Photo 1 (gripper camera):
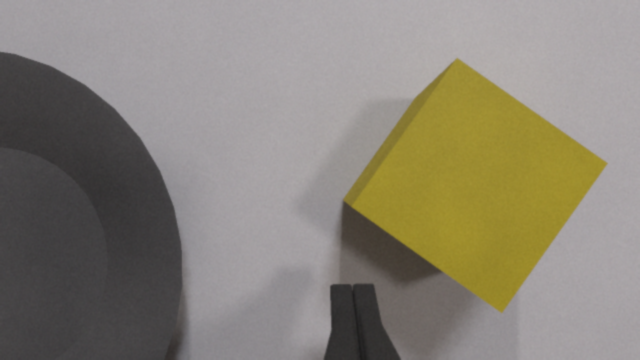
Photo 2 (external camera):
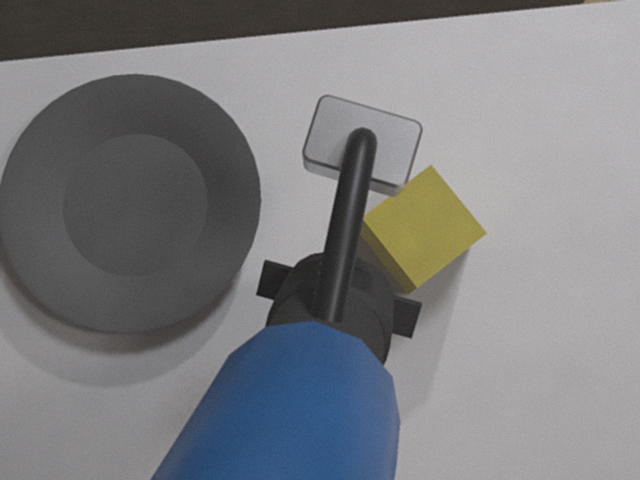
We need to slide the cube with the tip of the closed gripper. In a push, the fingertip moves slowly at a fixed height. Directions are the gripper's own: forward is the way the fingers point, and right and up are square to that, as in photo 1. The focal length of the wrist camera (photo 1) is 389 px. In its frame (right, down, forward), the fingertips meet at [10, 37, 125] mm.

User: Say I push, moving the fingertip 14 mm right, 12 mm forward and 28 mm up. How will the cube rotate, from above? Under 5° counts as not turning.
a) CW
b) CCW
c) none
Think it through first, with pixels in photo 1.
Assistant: The push goes from [351, 294] to [392, 197].
In photo 1, it goes mostly up.
The center of mass is at [449, 184]. Projected to the push's height, it's at [472, 184].
The push's line passes left of the center of mass.
Pushing up, left of the center of mass, turns it clockwise.
Answer: a

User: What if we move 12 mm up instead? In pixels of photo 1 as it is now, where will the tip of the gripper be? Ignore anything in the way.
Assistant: [352, 261]

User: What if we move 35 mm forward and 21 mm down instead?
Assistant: [345, 281]
